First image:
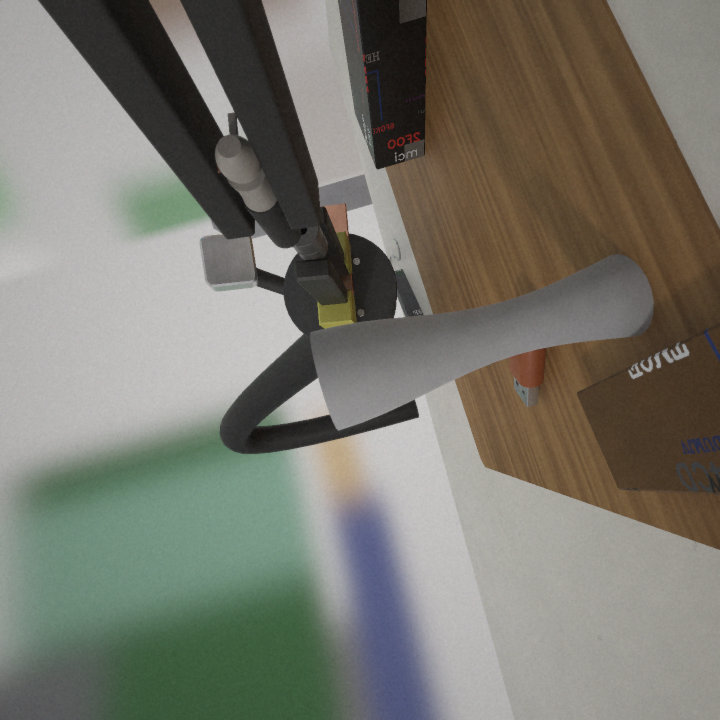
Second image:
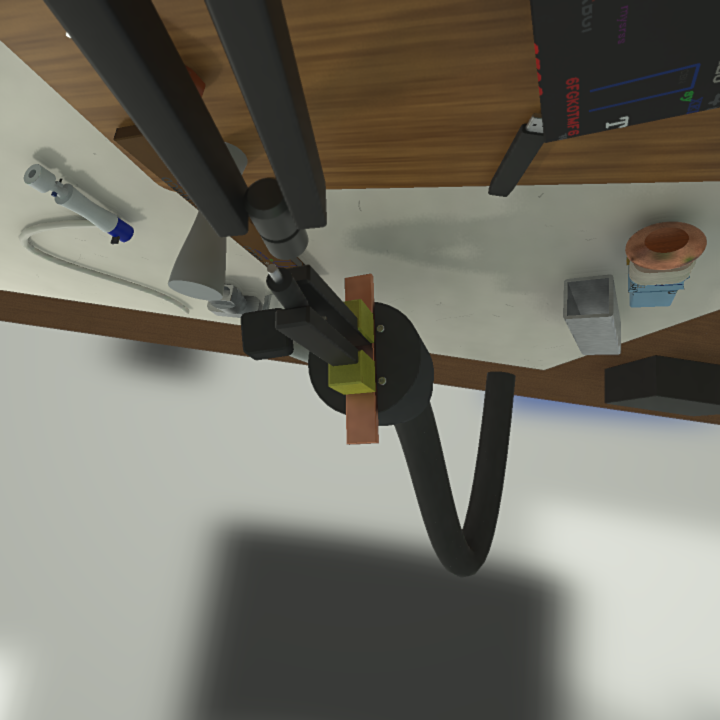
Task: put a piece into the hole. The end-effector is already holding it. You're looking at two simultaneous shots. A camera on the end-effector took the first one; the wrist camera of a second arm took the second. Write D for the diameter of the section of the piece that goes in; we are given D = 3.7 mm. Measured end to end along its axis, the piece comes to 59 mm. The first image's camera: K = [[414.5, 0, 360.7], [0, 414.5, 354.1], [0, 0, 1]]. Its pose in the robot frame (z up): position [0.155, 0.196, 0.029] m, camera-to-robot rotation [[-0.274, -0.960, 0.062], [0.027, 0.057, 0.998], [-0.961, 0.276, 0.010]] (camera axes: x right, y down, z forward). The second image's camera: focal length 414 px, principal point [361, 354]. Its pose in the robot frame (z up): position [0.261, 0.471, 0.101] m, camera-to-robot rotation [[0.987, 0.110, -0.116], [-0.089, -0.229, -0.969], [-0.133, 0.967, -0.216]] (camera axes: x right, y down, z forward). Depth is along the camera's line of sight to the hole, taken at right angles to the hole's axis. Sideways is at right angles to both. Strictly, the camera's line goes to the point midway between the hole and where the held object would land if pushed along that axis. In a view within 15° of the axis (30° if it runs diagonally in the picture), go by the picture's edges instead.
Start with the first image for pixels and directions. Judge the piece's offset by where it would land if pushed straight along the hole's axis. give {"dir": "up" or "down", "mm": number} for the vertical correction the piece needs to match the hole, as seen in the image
{"dir": "up", "mm": 9.8}
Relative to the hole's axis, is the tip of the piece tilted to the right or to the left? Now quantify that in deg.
1° left
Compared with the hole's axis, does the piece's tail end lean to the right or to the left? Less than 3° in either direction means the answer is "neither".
neither
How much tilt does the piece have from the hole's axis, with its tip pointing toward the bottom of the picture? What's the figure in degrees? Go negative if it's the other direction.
1
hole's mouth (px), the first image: [301, 229]
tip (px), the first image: [291, 242]
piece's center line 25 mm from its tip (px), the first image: [273, 213]
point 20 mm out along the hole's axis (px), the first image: [288, 208]
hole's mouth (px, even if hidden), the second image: [288, 241]
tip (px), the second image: [271, 268]
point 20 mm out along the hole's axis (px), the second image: [301, 270]
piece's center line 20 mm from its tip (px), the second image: [286, 290]
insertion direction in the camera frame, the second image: [-0.08, -0.28, -0.96]
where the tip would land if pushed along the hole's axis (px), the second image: [258, 247]
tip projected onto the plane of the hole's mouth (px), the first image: [301, 254]
